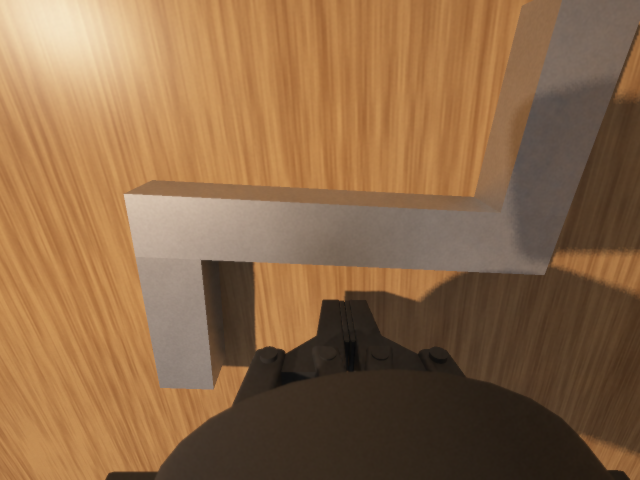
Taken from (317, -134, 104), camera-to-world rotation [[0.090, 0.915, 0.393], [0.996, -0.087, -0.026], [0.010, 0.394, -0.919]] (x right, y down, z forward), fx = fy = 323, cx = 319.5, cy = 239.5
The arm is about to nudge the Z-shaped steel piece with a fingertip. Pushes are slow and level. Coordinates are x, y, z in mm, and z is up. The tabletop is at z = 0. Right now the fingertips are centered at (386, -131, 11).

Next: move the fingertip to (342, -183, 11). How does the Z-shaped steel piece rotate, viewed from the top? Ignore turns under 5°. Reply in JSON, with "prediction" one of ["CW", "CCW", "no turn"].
{"prediction": "CW"}

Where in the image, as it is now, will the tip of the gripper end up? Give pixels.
(161, 209)

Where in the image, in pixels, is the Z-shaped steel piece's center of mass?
(344, 226)
